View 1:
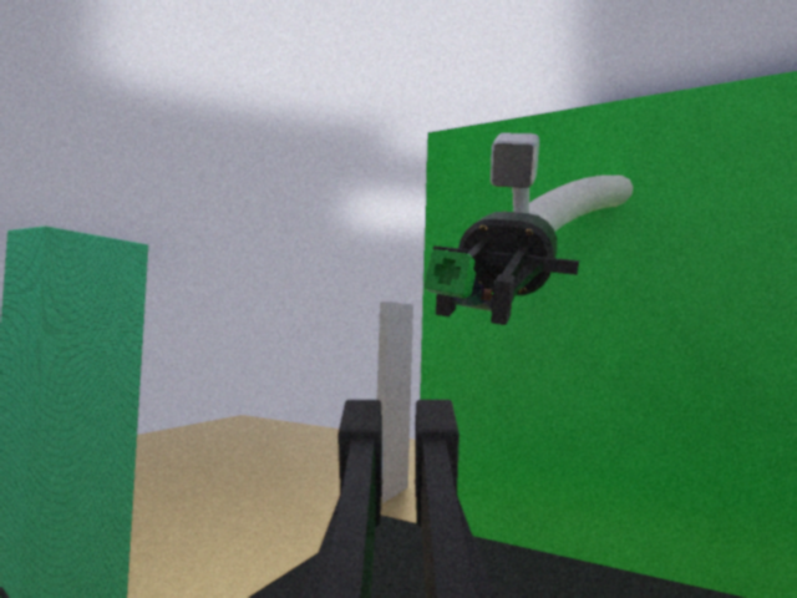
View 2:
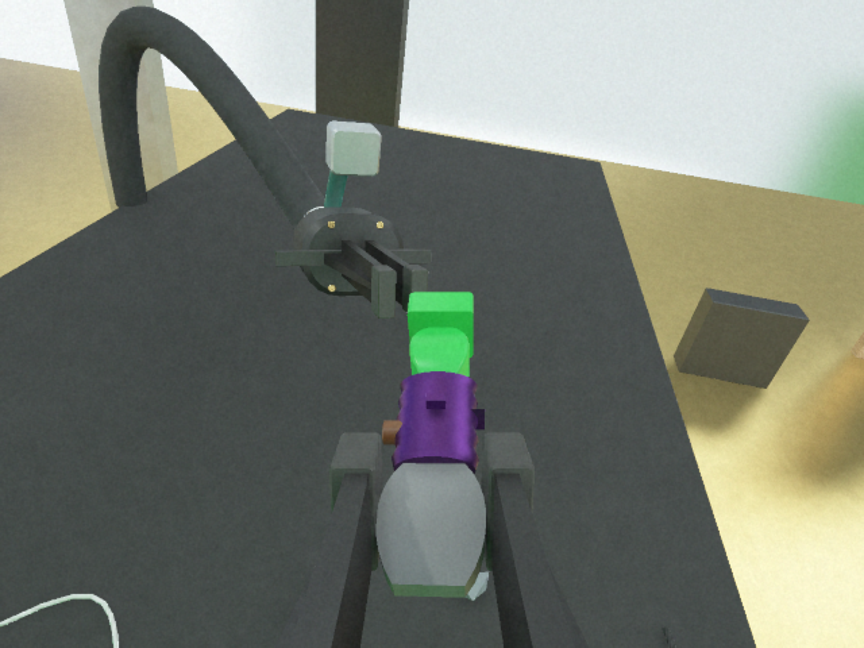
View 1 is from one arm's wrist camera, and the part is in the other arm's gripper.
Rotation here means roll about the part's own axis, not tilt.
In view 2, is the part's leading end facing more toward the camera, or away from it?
Away
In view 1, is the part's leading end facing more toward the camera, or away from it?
Toward
